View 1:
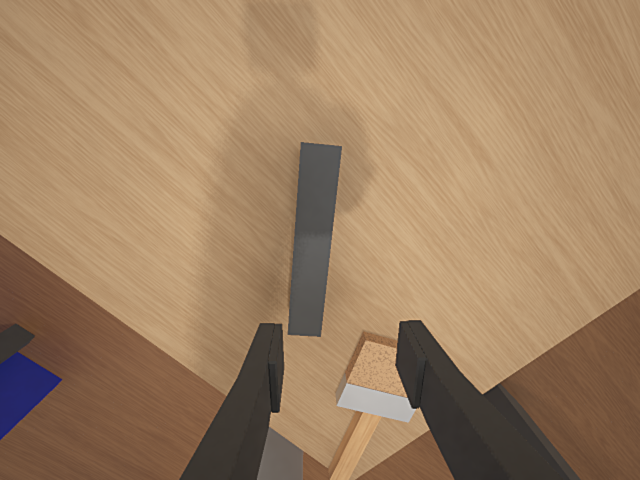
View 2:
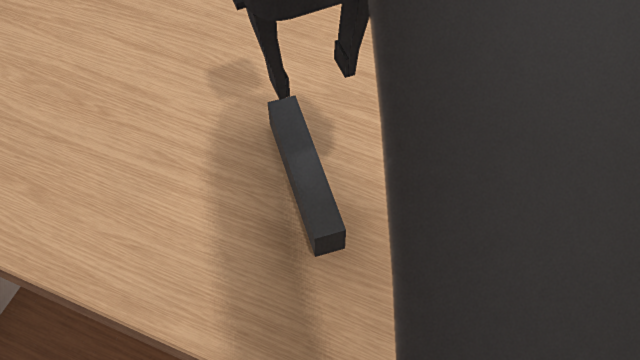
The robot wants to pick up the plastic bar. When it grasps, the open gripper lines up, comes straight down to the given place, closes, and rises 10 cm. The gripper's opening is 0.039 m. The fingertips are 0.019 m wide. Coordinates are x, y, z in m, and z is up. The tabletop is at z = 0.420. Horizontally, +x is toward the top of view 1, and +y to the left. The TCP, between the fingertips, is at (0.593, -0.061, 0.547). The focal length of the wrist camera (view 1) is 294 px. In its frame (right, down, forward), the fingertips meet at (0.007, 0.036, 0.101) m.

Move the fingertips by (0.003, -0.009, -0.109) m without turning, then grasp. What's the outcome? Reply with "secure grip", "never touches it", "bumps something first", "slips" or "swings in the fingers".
bumps something first

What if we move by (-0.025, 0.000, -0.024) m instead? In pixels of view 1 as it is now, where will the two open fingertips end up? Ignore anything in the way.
(290, 358) and (377, 355)

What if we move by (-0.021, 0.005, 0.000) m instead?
(272, 395) and (378, 392)
